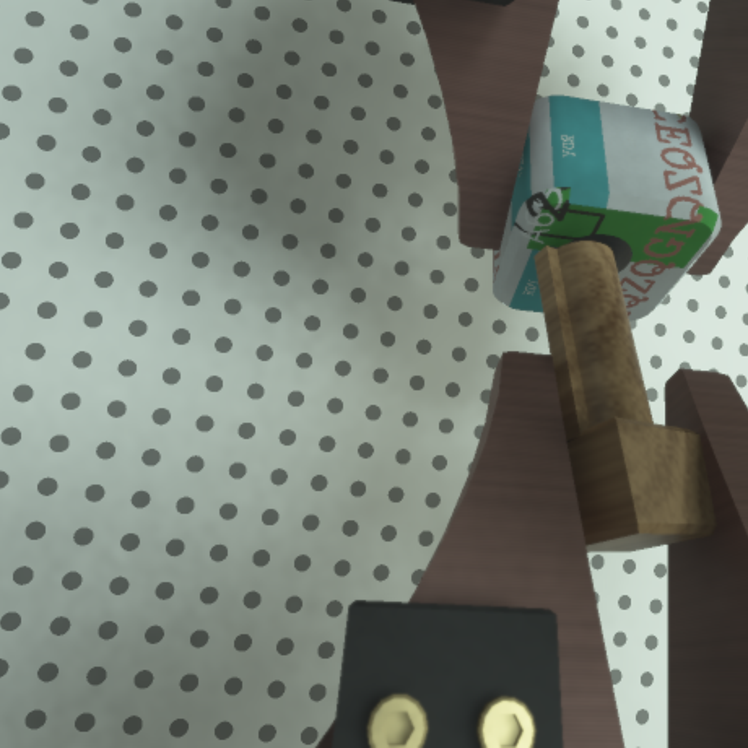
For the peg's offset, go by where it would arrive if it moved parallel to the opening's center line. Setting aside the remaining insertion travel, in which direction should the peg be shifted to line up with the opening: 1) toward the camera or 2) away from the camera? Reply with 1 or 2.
2
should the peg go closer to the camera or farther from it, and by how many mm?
farther from the camera, 1.1 mm
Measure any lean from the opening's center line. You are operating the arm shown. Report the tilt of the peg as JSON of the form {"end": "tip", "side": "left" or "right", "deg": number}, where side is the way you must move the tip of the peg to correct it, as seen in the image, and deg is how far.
{"end": "tip", "side": "right", "deg": 6}
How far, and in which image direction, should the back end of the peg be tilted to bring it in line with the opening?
6° to the left
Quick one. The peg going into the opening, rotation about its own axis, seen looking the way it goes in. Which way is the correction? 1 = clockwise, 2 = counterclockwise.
2
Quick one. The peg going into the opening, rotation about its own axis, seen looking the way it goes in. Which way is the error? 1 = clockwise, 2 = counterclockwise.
1
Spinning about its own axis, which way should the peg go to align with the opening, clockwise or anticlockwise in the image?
It should go anticlockwise.
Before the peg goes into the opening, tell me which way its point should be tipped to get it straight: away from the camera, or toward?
Away
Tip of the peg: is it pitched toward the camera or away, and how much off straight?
Toward, 4°
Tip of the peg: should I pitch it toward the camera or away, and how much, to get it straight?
Away, 4°
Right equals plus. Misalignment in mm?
-2.7 mm
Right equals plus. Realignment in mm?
2.7 mm
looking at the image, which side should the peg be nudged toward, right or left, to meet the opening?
right
